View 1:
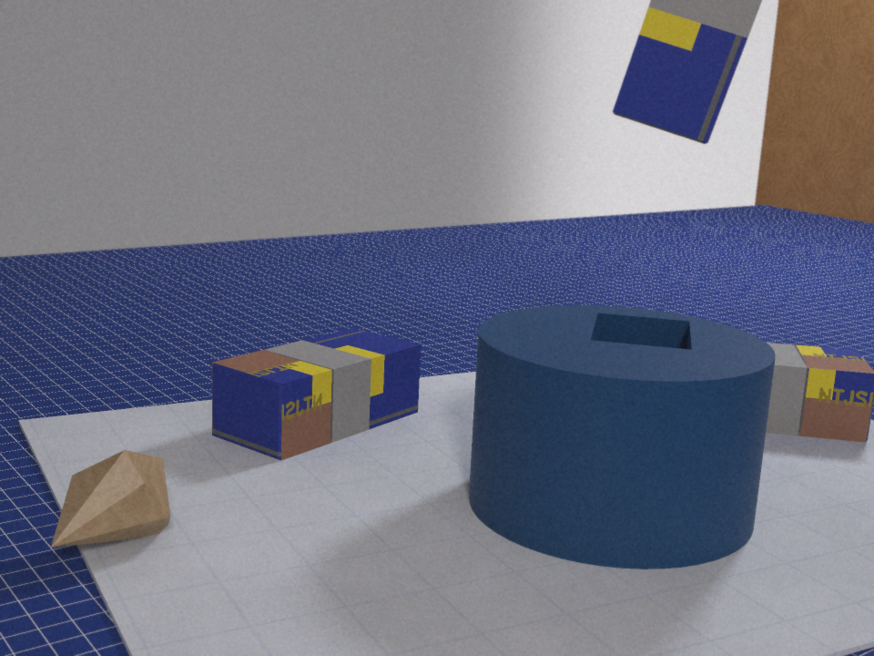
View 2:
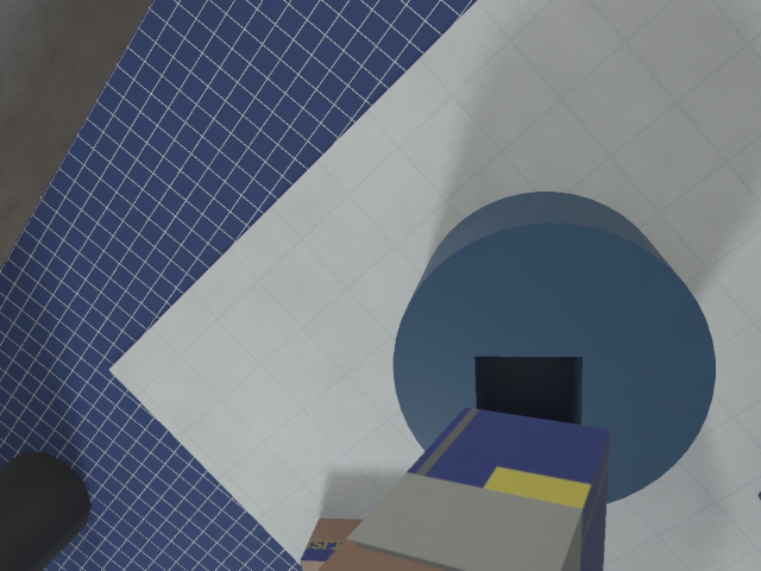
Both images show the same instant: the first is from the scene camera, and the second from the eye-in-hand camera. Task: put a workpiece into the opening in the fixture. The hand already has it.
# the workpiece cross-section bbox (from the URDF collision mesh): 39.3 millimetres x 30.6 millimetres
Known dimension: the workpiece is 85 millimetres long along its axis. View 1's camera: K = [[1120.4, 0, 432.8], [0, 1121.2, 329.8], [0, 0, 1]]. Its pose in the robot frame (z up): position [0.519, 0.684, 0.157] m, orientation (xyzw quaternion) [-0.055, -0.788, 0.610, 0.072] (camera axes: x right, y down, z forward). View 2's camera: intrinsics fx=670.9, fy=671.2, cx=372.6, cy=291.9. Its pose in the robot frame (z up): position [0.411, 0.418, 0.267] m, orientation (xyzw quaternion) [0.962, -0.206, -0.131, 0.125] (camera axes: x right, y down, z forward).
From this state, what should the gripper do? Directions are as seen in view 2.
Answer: Tilt the workpiece's rear end 14 degrees right and 5 degrees to the far side, pivoting on its leading end. Move the workpiece 18 mm to the far side. Then slide it straight in.
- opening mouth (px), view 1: (642, 330)
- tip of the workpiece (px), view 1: (661, 121)
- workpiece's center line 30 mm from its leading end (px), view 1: (694, 29)
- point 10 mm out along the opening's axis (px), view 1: (644, 302)
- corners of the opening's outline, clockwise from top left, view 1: (597, 312), (689, 321), (691, 349), (590, 340)
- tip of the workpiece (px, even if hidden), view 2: (533, 500)
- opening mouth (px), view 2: (528, 416)
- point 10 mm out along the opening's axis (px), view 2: (528, 431)
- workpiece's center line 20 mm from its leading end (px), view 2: (508, 550)
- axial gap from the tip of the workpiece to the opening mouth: 74 mm
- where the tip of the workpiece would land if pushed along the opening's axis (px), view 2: (528, 366)
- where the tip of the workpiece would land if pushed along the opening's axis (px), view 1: (640, 342)

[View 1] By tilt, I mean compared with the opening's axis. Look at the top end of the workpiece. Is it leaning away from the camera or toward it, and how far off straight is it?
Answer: Toward the camera, 5 degrees
